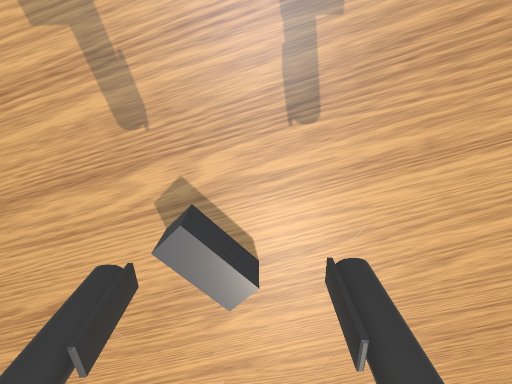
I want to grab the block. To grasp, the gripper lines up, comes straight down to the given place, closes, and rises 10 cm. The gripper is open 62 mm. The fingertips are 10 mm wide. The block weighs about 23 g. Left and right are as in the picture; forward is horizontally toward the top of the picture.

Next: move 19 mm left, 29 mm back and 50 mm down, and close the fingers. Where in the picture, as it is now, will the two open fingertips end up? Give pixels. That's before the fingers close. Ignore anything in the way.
(148, 255) and (262, 252)

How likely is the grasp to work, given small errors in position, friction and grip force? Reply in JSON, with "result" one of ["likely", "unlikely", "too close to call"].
{"result": "likely"}

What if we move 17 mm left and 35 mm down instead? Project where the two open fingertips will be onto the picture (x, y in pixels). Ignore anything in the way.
(132, 223) and (269, 219)
